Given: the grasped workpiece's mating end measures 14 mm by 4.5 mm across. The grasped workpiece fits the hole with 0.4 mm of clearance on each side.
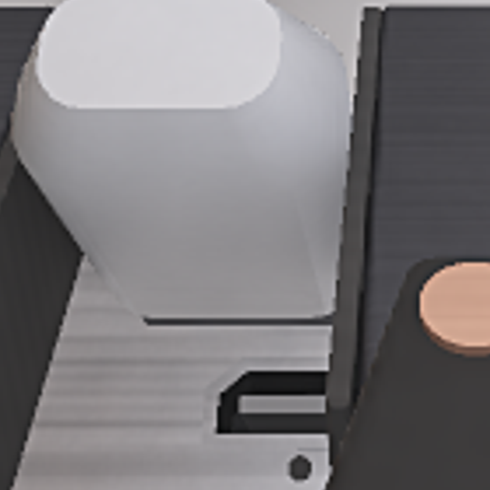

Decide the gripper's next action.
It's lined up and straight, so guide it straight in.
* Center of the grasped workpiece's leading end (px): (256, 292)
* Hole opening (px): (303, 402)
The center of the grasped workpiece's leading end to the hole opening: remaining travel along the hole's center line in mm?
Hard to tell when looking along the axis: probably 24 to 38 mm. A look from the side would help.
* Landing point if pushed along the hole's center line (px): (302, 405)
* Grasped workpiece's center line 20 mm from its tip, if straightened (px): (213, 187)
